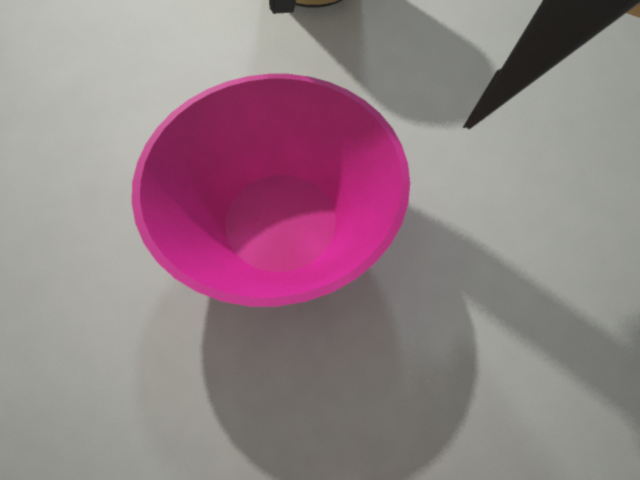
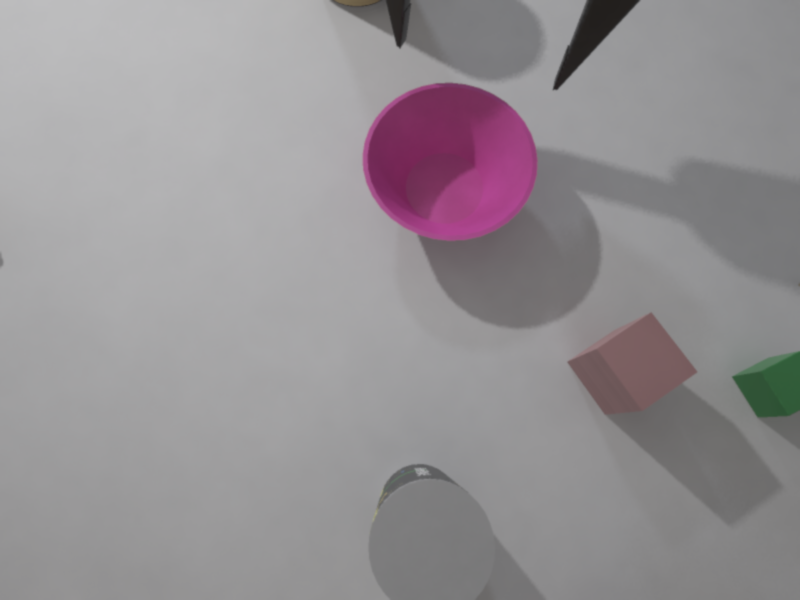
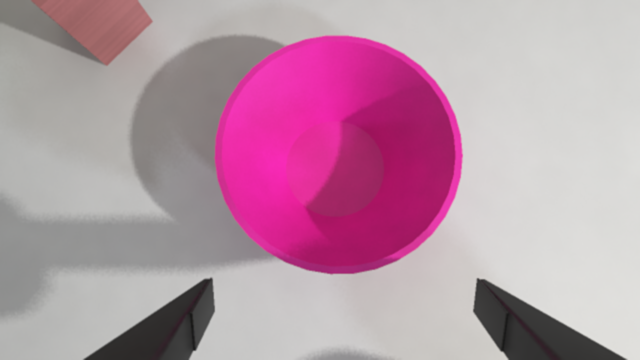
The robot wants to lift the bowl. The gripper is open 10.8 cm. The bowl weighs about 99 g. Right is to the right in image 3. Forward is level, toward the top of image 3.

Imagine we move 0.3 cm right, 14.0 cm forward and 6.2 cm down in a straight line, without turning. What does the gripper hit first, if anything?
The bowl
